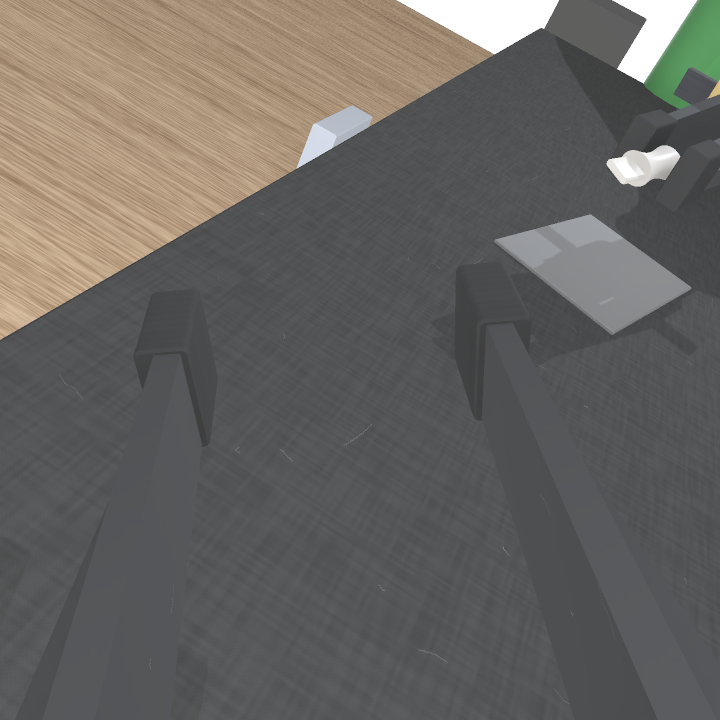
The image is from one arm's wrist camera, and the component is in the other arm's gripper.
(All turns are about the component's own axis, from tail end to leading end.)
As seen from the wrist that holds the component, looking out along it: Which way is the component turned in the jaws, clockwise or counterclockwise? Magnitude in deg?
counterclockwise, 13.6°
